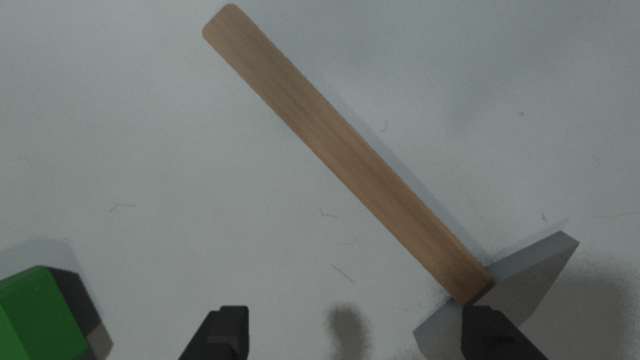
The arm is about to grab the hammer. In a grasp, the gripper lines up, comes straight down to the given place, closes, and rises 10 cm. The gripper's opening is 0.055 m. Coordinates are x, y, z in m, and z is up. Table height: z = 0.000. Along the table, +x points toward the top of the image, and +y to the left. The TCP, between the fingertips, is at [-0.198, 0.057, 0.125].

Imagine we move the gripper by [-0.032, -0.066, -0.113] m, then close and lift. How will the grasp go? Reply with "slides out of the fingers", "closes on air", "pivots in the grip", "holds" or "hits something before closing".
holds

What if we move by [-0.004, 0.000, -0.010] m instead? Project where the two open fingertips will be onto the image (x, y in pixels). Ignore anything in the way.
[253, 328] and [452, 328]
